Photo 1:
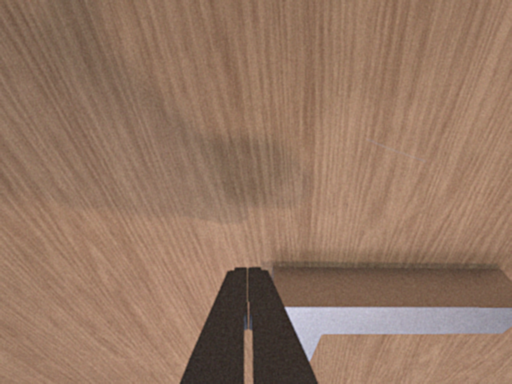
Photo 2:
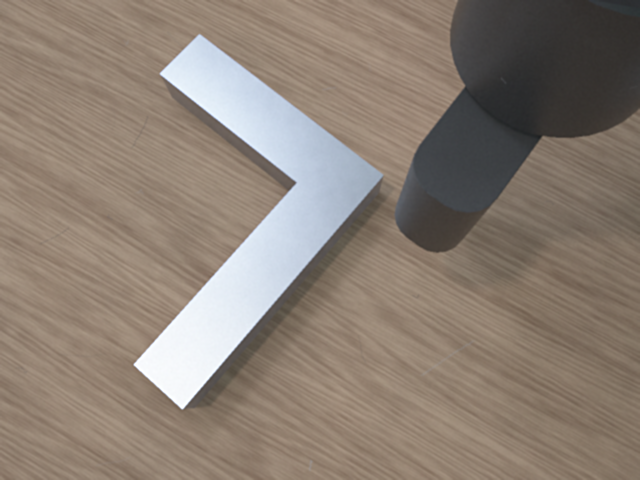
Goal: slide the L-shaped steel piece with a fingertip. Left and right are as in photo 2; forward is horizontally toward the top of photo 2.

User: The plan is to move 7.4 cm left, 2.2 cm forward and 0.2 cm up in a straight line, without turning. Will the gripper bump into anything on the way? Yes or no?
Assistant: No
